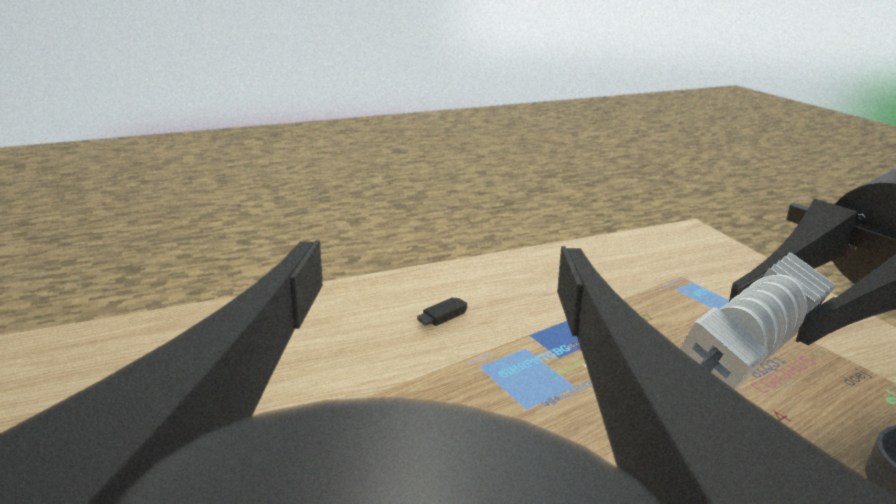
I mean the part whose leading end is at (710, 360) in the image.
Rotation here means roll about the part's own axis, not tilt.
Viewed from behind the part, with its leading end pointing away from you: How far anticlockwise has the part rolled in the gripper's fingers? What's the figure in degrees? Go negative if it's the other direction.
20

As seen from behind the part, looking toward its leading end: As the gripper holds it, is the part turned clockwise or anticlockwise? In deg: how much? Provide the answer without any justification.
20 degrees anticlockwise

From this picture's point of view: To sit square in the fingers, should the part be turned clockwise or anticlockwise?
anticlockwise
